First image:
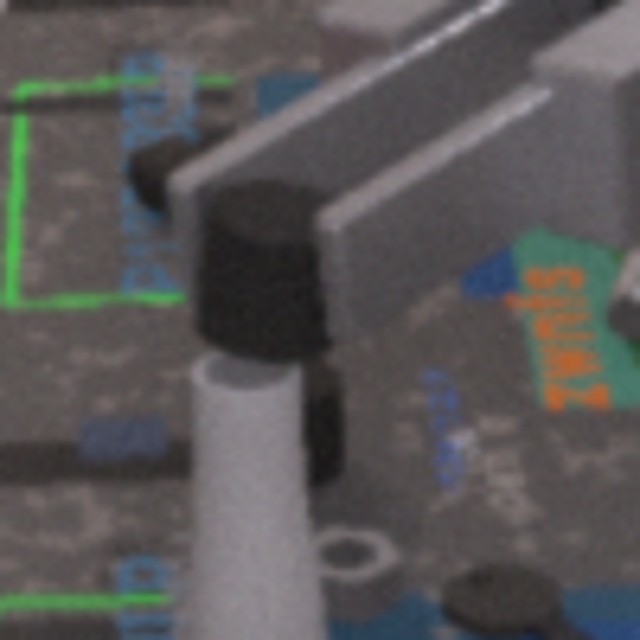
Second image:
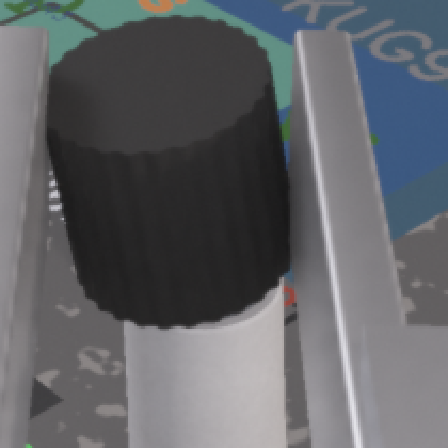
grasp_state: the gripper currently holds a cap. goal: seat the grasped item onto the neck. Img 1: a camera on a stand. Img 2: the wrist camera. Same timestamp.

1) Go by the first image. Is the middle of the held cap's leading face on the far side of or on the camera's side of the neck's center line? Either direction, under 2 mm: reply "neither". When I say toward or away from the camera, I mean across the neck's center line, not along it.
neither

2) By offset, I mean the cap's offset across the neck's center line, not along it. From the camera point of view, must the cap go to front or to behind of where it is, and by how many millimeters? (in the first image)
To front, 1.4 mm

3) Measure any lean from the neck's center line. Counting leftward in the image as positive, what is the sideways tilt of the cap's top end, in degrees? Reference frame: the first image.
-8°

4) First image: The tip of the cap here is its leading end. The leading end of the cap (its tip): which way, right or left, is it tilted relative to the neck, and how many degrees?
Left, 8°

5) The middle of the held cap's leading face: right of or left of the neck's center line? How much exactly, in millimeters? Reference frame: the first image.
2.8 mm right
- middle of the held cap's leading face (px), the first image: [265, 330]
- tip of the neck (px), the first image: [245, 370]
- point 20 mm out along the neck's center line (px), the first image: [240, 236]
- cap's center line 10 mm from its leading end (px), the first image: [273, 264]
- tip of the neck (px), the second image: [202, 280]
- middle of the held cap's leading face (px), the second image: [186, 250]
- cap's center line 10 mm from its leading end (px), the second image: [168, 157]
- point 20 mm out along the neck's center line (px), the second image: [195, 83]
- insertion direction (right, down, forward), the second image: [0.04, 0.92, 0.38]
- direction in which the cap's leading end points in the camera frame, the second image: [0.15, 0.88, 0.45]
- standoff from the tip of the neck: 5.2 mm
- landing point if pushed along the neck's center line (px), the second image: [188, 300]
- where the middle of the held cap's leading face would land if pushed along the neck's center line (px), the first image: [266, 364]

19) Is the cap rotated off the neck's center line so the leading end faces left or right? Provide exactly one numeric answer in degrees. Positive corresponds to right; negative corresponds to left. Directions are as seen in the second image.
7

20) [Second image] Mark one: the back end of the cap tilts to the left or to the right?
left
